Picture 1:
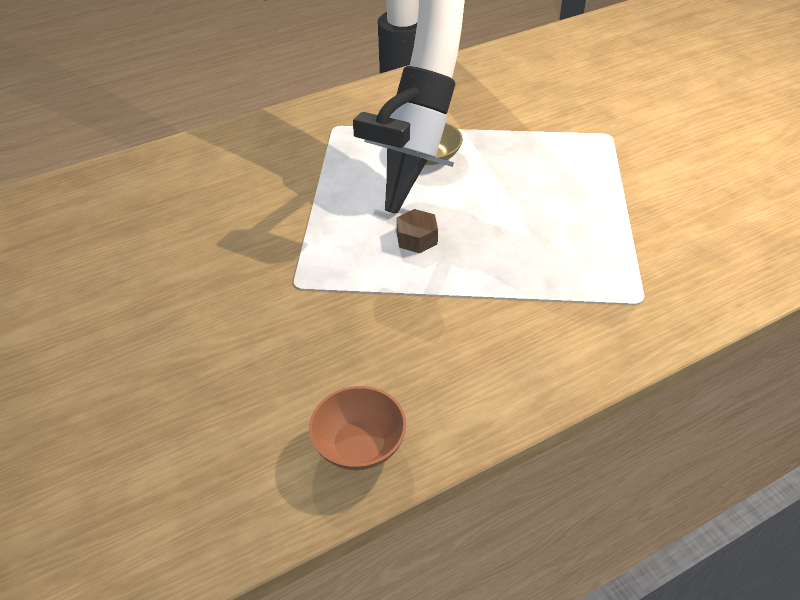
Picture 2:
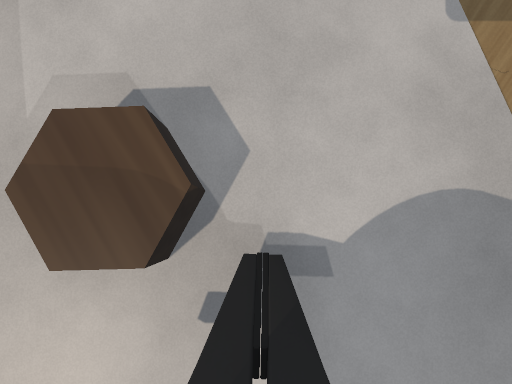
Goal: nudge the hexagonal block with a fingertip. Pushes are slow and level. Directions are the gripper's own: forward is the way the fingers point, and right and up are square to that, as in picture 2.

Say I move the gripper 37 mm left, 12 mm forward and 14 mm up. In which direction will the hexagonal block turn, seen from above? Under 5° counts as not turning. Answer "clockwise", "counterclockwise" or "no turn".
no turn
